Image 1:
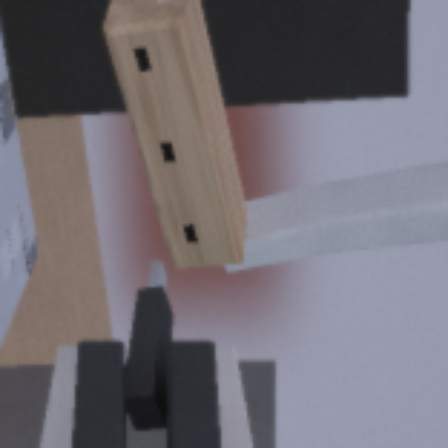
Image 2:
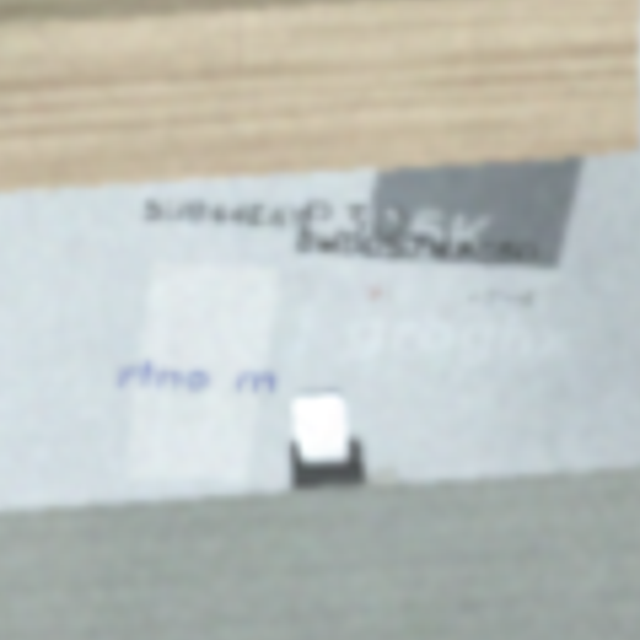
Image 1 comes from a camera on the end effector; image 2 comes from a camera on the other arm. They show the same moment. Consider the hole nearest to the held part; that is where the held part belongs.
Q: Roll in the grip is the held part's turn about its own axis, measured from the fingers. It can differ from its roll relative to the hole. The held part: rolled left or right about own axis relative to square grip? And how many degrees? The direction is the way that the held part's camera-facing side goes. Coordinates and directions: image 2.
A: Hard to tell from this view: somewhere between 38 degrees left and 7 degrees left. A closer look or another angle would help.
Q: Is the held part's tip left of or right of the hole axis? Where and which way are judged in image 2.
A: right
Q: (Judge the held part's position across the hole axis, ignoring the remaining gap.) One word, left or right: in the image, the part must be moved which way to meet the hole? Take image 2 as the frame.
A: left
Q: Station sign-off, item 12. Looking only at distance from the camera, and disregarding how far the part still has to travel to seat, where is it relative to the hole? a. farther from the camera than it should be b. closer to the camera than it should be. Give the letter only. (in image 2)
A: b
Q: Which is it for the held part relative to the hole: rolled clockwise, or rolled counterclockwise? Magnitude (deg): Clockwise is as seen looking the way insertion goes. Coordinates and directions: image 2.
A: Unclear from this view: probably between 2 degrees clockwise and 28 degrees counterclockwise. I'd look again from closer, or from another side.
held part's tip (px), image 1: (159, 268)
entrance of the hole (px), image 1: (168, 152)
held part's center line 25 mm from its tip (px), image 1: (145, 399)
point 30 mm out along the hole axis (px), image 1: (146, 273)
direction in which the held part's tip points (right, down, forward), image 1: [0.08, -0.67, 0.74]
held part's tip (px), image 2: (317, 394)
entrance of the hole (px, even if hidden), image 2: (281, 124)
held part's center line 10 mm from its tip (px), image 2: (328, 478)
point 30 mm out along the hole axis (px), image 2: (308, 398)
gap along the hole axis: 28.2 mm
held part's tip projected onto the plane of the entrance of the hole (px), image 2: (292, 134)
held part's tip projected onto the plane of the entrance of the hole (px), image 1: (178, 155)
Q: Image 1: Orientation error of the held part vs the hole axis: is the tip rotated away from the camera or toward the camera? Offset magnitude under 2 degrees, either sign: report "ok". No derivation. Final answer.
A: ok
